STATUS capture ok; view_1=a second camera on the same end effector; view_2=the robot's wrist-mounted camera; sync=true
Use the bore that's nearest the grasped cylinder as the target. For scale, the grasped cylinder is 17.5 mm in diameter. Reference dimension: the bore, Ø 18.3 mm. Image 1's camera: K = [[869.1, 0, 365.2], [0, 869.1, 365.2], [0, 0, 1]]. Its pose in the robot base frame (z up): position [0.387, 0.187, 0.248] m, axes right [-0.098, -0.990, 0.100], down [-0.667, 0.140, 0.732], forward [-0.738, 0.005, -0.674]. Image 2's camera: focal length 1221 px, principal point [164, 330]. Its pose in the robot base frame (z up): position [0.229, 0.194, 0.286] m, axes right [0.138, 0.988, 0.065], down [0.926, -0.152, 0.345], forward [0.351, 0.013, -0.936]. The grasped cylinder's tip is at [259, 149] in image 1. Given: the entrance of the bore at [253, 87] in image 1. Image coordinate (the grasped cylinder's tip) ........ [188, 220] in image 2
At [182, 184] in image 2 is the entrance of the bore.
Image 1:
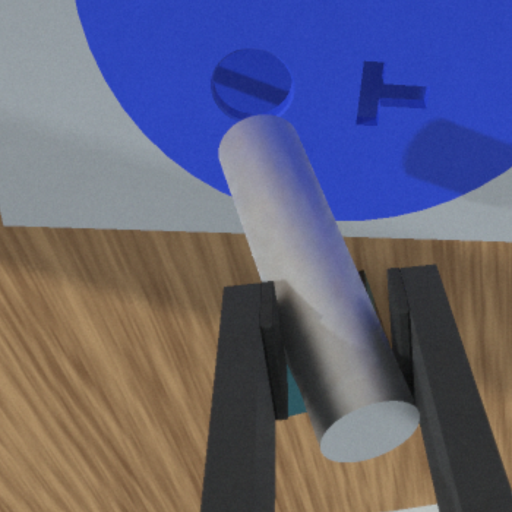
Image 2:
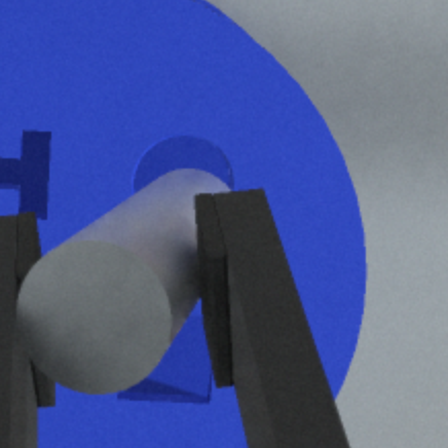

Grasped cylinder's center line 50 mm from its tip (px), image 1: [328, 325]
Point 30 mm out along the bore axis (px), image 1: [254, 162]
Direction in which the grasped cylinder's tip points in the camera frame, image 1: [-0.32, -0.77, 0.55]
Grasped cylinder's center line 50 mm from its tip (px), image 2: [133, 277]
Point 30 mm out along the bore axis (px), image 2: [197, 227]
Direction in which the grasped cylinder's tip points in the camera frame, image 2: [0.16, -0.23, 0.96]
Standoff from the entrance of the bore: 25.3 mm
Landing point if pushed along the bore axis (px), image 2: [177, 185]
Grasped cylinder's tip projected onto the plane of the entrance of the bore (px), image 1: [257, 87]
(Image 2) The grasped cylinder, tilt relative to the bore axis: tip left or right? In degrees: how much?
Right, 13°
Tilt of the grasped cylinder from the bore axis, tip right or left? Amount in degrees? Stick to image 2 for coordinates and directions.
Right, 13°
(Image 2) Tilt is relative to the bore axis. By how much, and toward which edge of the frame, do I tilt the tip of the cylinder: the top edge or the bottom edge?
6° toward the top edge
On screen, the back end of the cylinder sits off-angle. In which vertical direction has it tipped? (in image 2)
Up
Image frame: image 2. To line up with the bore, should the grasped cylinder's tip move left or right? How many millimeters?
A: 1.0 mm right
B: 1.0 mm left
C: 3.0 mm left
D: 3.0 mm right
A
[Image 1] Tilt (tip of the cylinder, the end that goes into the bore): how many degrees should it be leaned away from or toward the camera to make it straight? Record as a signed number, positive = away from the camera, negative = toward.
6°
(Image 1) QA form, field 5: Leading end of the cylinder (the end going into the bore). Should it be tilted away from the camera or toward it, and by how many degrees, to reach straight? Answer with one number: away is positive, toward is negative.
6°
